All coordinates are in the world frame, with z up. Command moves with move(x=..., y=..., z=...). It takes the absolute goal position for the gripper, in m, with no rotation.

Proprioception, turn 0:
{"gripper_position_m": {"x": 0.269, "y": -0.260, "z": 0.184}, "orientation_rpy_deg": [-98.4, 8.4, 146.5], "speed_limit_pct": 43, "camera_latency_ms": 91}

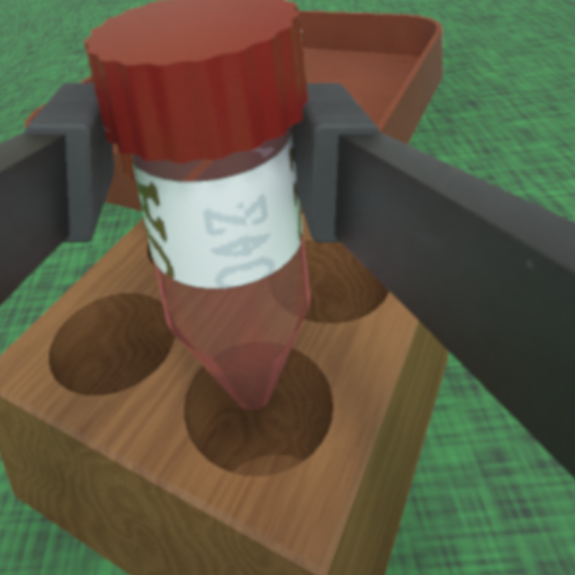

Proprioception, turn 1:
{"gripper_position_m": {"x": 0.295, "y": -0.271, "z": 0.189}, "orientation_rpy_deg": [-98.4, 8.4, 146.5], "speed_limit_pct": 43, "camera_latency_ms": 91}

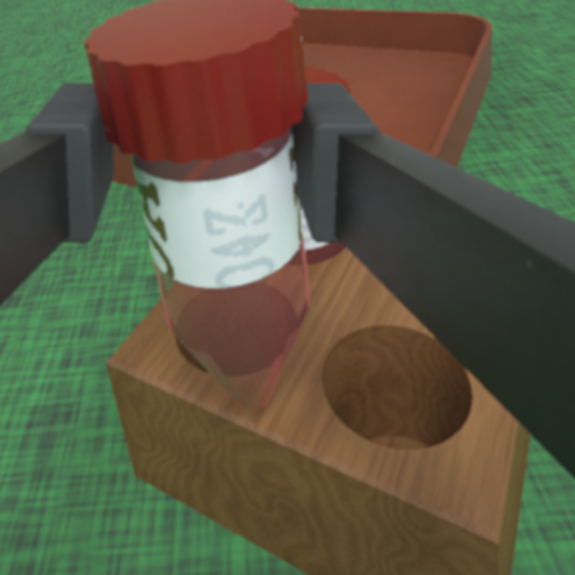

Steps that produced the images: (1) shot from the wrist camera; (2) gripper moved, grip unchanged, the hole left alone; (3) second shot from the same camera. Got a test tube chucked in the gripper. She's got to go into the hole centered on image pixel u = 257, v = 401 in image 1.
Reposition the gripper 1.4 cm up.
move(x=0.295, y=-0.271, z=0.203)
